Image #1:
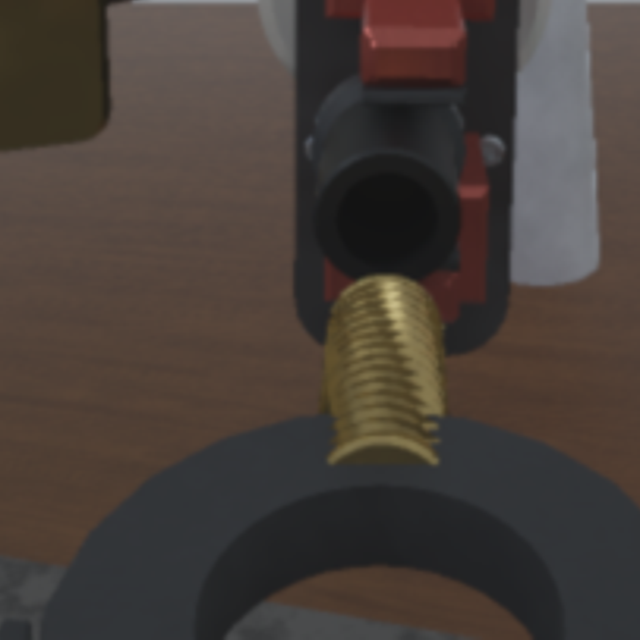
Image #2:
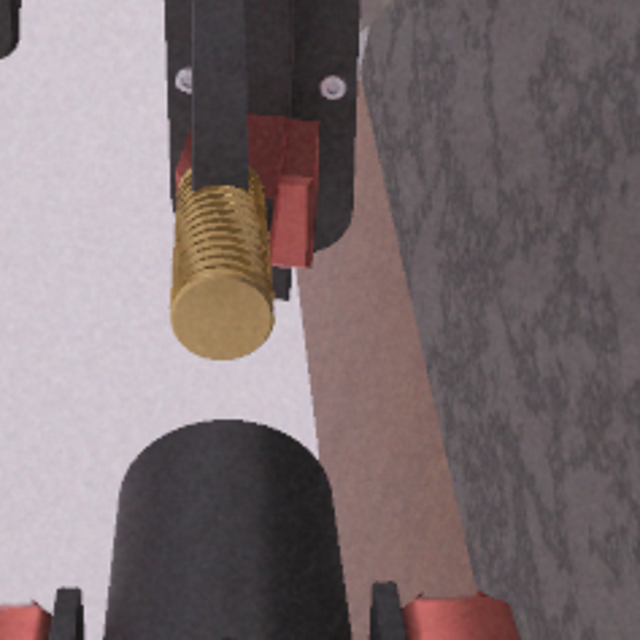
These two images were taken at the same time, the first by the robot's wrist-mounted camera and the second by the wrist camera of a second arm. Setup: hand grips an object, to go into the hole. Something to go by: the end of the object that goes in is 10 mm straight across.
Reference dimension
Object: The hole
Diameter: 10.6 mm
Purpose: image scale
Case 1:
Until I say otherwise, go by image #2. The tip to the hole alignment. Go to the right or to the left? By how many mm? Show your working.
Tip at (222, 320), hole at (225, 500)
Gap along the axis ≈ 20.7 mm
Pushed straight in, it lands at (224, 500)
Its miss has a component of 0.5 px to the left
Scale that way ≈ 13.75 px/mm
Offset = 0.5 / 13.75 = 0.0 mm
Answer: 0.0 mm
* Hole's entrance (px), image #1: (387, 220)
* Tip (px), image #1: (385, 325)
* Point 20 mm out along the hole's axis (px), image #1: (385, 322)
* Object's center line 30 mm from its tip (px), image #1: (380, 584)
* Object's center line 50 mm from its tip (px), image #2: (219, 91)
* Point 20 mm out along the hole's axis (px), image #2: (222, 325)
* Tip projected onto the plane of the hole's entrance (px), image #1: (386, 220)
